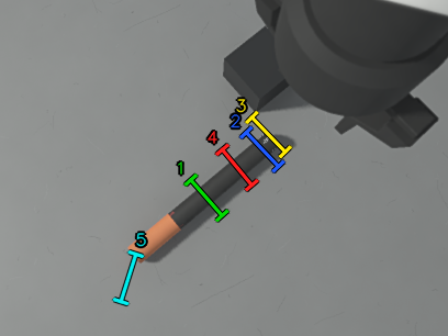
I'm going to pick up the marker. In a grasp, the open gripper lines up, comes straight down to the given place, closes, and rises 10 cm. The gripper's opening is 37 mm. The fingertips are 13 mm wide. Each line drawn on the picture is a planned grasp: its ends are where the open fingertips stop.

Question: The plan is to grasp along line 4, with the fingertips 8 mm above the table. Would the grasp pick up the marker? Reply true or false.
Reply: true
